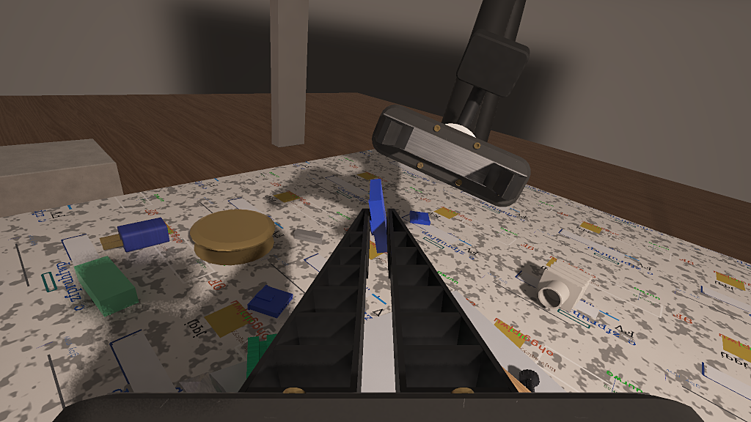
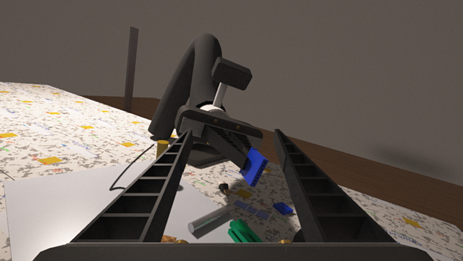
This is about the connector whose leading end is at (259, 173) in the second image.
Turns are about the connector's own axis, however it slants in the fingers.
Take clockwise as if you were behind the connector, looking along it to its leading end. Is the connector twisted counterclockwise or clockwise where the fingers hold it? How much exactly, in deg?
7.6 degrees counterclockwise
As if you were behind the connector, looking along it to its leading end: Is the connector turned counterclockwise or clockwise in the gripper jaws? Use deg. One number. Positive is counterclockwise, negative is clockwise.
7.6
